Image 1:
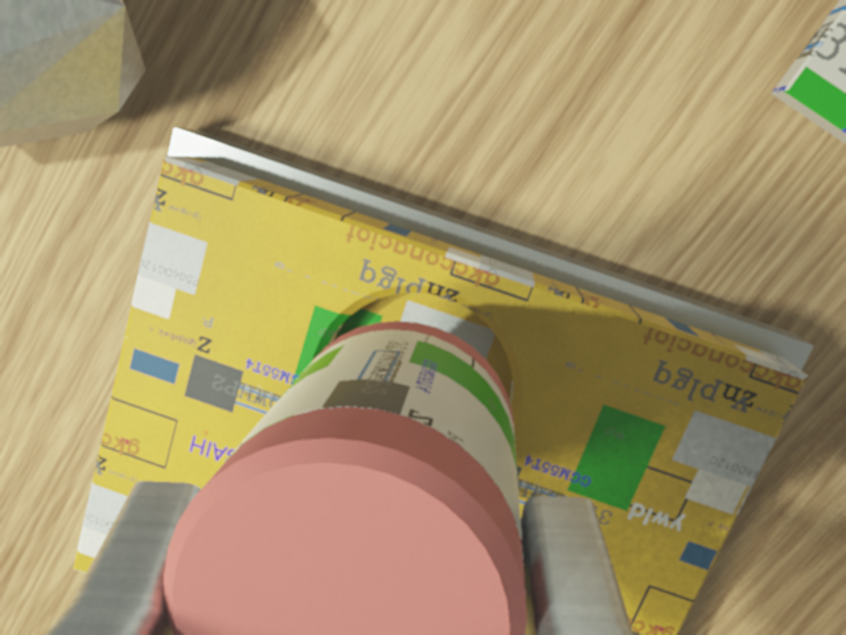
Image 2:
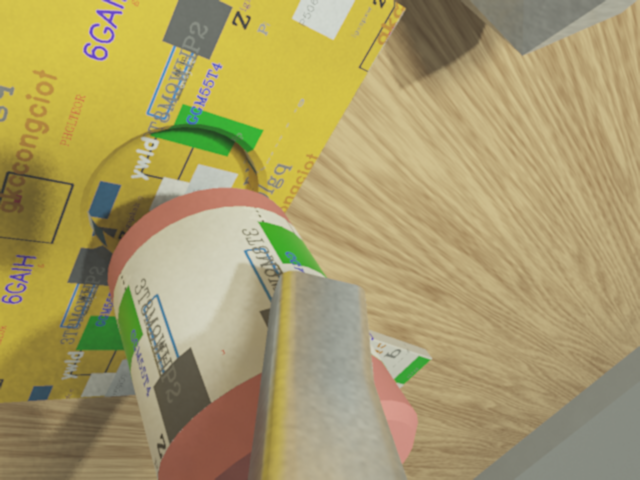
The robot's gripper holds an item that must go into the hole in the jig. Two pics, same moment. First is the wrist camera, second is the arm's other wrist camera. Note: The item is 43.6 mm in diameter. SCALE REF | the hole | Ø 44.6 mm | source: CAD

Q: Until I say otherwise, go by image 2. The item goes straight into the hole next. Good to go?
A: Yes. It's lined up and straight, so guide it straight in.
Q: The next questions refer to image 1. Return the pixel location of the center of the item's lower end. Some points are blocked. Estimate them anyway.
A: (402, 425)
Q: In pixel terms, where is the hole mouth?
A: (414, 390)
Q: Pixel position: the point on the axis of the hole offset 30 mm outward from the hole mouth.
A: (396, 444)
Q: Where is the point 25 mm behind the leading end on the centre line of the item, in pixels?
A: (383, 484)
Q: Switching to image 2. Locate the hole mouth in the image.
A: (181, 207)
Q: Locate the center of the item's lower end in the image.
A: (204, 259)
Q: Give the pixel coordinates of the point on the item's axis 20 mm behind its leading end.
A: (232, 321)
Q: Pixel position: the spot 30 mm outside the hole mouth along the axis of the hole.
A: (216, 286)
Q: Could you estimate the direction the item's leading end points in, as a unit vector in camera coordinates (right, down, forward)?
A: [-0.44, -0.63, 0.64]
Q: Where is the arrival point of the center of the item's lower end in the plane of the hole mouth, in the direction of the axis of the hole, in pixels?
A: (181, 207)
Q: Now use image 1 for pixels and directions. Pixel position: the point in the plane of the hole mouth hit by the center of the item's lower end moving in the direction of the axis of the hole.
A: (414, 390)
